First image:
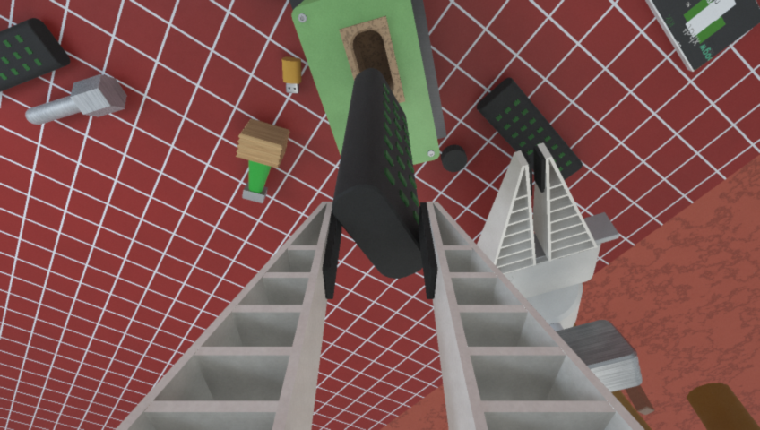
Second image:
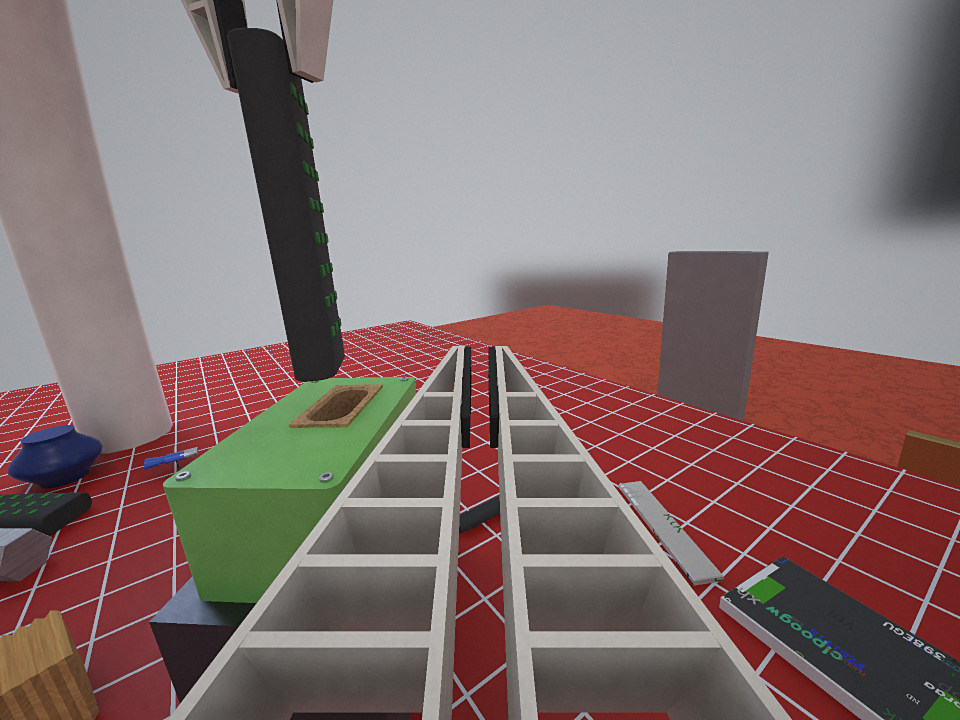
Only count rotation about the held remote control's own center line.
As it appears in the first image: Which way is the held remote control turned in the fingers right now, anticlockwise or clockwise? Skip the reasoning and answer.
Anticlockwise
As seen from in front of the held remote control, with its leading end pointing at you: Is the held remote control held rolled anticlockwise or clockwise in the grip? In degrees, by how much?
30° clockwise
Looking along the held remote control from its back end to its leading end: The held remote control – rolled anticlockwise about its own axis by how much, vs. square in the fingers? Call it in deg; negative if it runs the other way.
30
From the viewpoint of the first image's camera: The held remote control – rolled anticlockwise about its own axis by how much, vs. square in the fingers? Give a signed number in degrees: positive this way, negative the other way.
30
